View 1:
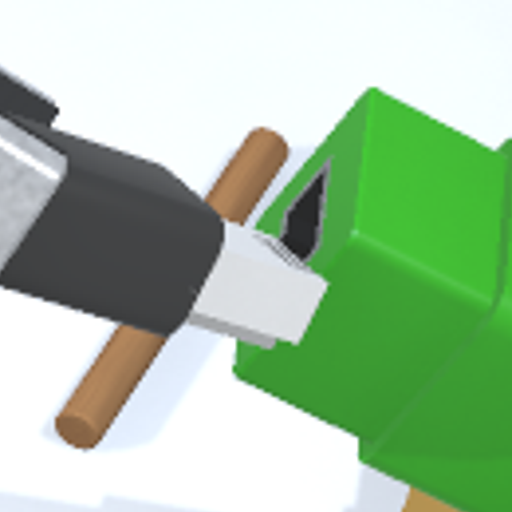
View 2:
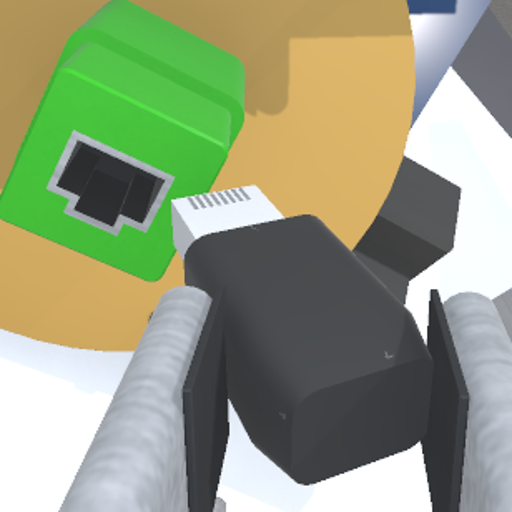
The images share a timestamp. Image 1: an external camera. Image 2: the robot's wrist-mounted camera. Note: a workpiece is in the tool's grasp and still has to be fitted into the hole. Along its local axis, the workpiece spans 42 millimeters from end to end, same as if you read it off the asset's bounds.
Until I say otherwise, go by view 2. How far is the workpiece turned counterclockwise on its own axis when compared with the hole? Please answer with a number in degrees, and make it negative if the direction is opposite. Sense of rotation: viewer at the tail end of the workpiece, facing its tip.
29

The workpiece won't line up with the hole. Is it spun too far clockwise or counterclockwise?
It's spun 29° too far counterclockwise.

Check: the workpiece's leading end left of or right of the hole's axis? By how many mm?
14.1 mm right

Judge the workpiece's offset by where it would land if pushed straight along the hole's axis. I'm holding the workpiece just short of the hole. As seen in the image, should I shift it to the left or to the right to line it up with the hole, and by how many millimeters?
To the left, 14.1 mm

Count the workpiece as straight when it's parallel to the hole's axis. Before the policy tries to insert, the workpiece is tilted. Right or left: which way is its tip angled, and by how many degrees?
Left, 21 degrees

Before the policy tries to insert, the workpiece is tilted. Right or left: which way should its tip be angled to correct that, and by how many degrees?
Right, 21 degrees

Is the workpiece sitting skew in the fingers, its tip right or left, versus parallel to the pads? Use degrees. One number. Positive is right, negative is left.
-27
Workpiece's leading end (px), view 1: (286, 290)
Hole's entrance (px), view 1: (301, 229)
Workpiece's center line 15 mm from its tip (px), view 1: (165, 251)
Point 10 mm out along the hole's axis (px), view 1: (215, 185)
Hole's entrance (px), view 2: (111, 183)
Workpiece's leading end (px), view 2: (214, 213)
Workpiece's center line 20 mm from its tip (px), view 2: (271, 292)
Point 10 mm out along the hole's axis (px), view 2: (96, 214)
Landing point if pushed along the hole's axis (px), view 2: (214, 206)
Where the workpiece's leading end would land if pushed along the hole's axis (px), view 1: (307, 300)
